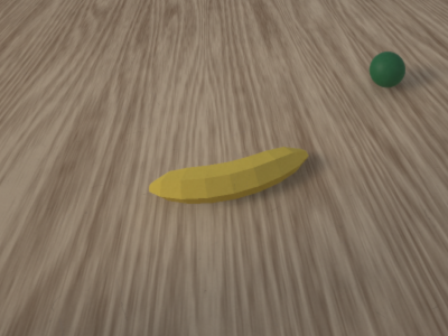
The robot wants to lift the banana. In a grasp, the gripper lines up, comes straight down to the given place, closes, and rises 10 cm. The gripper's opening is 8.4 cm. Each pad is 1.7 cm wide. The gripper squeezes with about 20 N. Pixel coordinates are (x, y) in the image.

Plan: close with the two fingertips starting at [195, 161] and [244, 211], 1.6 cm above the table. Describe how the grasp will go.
It slips out of the fingers as they lift.
